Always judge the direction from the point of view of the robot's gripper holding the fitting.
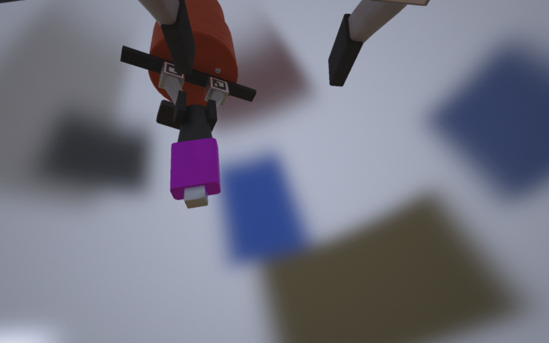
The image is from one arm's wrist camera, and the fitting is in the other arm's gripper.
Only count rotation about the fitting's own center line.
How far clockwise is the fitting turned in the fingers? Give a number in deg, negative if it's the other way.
29

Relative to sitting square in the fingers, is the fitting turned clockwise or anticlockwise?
clockwise
